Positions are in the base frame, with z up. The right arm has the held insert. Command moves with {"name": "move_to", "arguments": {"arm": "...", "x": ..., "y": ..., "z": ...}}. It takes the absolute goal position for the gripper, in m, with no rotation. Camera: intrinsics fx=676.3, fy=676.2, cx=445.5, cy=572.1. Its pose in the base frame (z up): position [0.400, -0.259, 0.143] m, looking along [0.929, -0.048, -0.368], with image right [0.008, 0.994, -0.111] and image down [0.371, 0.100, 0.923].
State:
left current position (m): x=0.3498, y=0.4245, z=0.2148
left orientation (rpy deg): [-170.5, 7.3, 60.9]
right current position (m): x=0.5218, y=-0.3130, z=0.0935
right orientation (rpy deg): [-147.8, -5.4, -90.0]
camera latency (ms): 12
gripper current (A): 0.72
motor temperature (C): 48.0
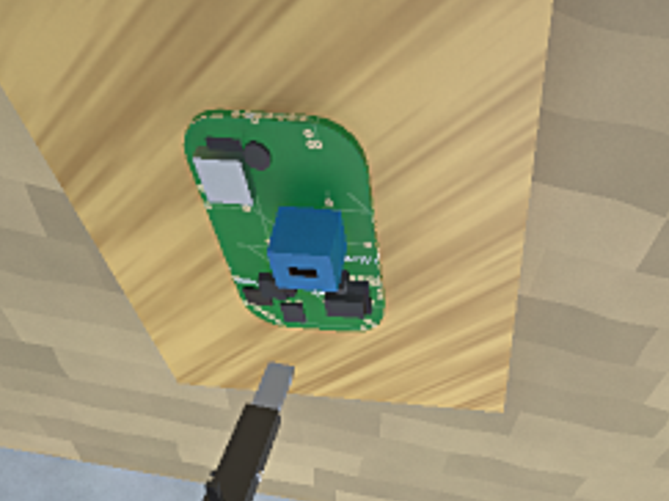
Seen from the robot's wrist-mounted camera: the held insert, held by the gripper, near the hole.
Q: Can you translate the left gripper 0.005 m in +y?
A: {"name": "move_to", "arguments": {"arm": "left", "x": 0.3498, "y": 0.4295, "z": 0.2148}}
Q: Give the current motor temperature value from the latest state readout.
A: 48.0 C
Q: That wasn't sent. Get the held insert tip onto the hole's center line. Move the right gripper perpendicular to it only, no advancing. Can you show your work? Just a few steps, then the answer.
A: Now at x=0.5218, y=-0.3130, z=0.0935
Move by x=-0.0014, y=-0.0001, z=0.0000
x: 0.5218 - 0.0014 = 0.5204
y: -0.3130 - 0.0001 = -0.3131
z: 0.0935 + 0.0000 = 0.0935
Answer: {"name": "move_to", "arguments": {"arm": "right", "x": 0.5204, "y": -0.3131, "z": 0.0935}}
